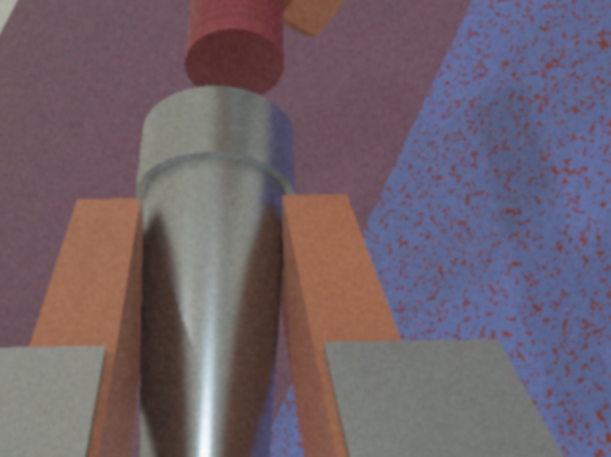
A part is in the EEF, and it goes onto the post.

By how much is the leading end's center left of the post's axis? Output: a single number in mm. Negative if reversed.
2
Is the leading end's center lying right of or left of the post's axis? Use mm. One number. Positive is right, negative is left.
-2
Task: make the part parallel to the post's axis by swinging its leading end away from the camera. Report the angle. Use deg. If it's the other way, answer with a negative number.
1.2
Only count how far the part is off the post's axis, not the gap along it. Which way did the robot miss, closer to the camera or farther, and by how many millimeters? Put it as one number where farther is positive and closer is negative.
+3 mm
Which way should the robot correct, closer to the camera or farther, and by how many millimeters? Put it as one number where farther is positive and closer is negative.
-3 mm
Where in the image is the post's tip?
[234, 66]
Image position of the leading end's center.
[218, 136]
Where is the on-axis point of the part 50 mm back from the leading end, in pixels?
[207, 377]
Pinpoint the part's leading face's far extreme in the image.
[216, 181]
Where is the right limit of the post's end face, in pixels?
[283, 68]
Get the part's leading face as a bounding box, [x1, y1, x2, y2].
[143, 85, 293, 181]
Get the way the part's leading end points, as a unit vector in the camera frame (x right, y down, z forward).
[0.05, -0.81, 0.58]
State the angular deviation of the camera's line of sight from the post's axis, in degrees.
44.2°
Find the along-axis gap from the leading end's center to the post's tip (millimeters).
17 mm
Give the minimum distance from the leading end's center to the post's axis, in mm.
4 mm
